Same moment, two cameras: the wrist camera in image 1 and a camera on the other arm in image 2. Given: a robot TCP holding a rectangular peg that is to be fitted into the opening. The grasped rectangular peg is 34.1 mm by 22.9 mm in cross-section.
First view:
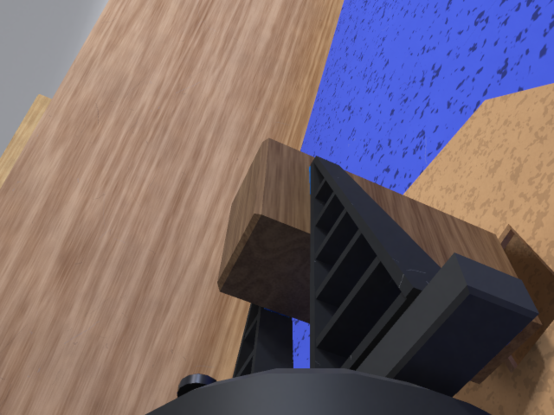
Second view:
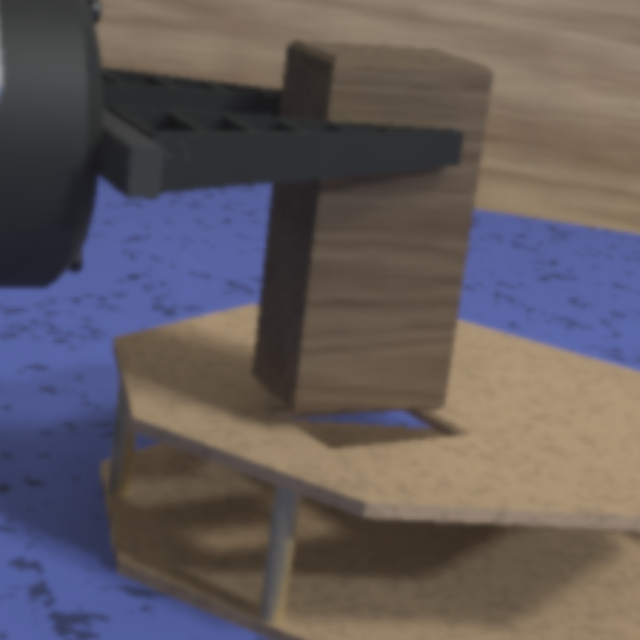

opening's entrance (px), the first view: [509, 292]
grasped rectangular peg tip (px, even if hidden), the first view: [491, 306]
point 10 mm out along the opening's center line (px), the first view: [477, 279]
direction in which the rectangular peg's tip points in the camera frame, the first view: [0.91, 0.36, 0.20]
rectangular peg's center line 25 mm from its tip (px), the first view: [409, 274]
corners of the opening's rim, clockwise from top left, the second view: [269, 408], [401, 397], [466, 433], [331, 447]
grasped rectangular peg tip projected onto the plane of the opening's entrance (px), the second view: [344, 415]
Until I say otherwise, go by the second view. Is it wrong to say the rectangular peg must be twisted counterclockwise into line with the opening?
No
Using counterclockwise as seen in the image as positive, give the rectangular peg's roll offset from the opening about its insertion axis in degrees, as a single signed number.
-10
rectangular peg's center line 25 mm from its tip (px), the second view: [361, 280]
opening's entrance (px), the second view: [368, 420]
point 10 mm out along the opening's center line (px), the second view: [375, 375]
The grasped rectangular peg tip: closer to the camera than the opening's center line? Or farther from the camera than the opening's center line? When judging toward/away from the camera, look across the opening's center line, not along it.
farther
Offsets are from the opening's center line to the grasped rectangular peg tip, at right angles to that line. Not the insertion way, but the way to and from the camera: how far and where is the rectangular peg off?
1.3 mm too far from the camera
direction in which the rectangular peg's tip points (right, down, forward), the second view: [-0.11, 0.95, 0.30]
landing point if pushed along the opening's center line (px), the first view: [505, 311]
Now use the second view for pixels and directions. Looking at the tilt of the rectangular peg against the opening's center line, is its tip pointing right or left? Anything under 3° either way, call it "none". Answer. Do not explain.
none
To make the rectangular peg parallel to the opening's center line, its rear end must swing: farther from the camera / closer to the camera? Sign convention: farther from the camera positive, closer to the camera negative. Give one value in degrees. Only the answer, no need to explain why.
1
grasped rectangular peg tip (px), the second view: [346, 395]
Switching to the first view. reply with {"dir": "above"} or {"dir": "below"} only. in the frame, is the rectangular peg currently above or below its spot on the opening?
{"dir": "below"}
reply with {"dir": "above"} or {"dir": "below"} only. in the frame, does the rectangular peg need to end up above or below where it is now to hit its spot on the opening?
{"dir": "above"}
